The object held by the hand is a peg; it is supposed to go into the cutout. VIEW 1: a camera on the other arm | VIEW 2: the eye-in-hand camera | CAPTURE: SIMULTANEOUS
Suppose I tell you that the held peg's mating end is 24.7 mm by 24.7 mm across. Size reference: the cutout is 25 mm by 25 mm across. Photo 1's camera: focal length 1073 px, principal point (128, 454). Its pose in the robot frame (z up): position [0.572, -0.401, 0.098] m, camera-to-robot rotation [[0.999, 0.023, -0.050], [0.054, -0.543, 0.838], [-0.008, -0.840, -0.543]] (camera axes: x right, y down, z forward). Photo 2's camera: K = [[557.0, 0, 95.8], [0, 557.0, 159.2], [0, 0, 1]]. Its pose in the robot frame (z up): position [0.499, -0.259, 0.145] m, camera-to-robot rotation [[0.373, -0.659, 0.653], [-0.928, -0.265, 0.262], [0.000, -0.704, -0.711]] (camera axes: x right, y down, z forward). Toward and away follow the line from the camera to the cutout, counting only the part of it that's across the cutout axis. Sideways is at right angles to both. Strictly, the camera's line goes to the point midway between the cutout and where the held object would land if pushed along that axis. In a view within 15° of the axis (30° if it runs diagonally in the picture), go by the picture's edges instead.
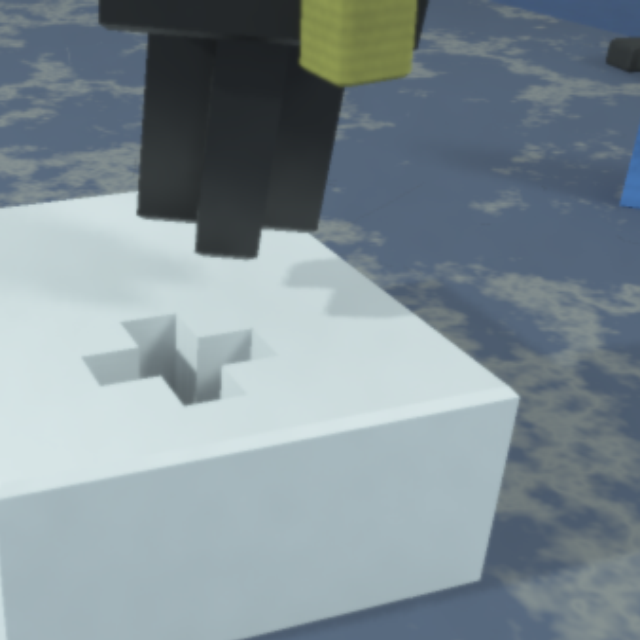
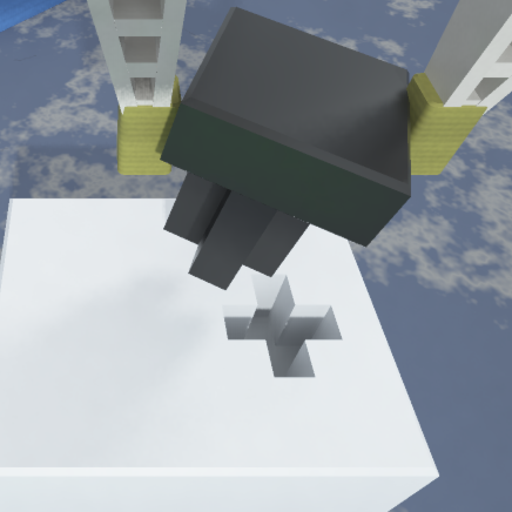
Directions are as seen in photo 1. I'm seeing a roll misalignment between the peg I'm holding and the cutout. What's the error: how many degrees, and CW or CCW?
23° CW
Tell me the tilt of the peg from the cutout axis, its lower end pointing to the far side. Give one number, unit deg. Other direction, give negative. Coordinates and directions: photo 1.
9
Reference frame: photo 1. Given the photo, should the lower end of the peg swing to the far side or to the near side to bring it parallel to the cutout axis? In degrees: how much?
9° to the near side
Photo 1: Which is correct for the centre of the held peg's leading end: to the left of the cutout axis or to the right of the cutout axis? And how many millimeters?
5.7 mm right
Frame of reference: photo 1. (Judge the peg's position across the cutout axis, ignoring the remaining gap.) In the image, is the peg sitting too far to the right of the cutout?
Yes
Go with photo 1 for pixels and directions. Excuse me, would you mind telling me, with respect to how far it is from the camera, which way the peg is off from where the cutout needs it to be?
Too far from the camera
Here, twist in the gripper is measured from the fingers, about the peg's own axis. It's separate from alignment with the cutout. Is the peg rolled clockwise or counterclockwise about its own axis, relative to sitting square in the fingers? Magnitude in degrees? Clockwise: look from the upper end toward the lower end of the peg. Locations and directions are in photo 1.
23° clockwise
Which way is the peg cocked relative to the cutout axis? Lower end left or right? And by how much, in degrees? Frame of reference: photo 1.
4° left
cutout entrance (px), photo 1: (179, 356)
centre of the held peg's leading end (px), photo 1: (225, 215)
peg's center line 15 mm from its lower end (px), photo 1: (238, 113)
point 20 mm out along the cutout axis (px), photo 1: (182, 211)
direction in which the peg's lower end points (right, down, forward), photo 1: [-0.05, 0.74, 0.68]
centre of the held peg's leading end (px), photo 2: (218, 242)
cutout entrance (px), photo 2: (280, 322)
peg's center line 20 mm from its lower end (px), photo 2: (252, 182)
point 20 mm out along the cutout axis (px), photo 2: (304, 271)
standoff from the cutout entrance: 13.1 mm
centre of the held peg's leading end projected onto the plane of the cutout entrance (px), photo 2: (210, 275)
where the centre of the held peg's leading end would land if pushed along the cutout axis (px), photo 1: (222, 301)
